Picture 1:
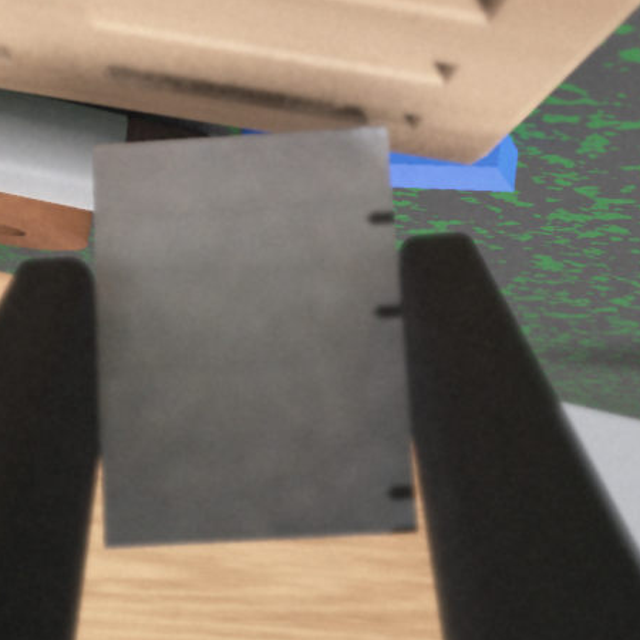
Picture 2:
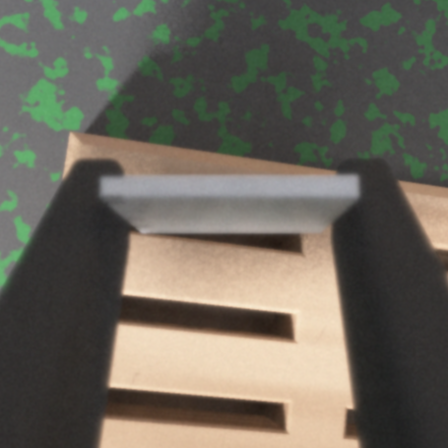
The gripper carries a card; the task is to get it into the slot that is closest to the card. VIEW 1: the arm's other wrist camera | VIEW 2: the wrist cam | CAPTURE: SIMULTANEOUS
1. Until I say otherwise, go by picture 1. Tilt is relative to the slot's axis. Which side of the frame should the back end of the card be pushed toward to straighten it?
Left
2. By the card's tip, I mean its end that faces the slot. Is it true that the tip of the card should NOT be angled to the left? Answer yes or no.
yes
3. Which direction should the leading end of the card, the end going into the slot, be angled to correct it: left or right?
right
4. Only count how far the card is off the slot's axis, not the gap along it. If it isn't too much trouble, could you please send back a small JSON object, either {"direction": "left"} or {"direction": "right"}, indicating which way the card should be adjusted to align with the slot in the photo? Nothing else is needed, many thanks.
{"direction": "right"}
